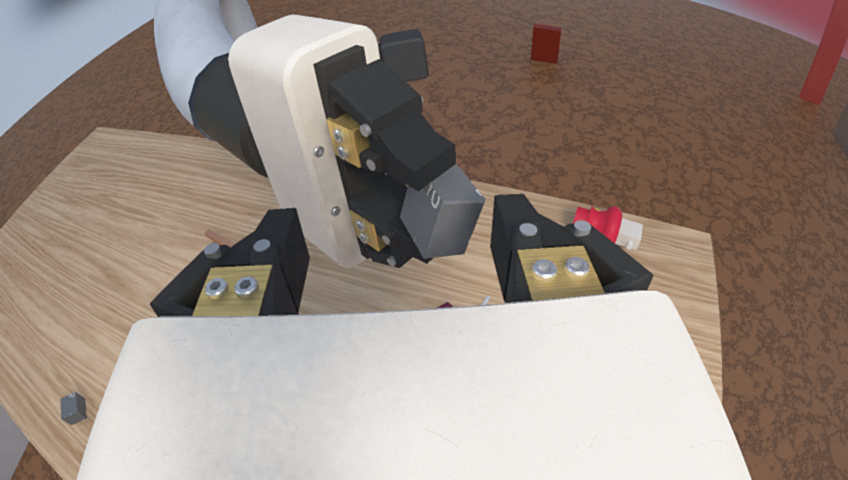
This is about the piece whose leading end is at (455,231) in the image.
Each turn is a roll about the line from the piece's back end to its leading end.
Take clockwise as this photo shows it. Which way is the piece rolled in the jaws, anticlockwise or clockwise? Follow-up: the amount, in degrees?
Clockwise, 19.9°

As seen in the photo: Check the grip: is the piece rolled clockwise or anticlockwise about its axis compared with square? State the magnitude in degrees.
Clockwise, 19.9°

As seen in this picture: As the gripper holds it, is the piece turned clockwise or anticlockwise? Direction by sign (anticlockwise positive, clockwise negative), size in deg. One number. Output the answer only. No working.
-19.9
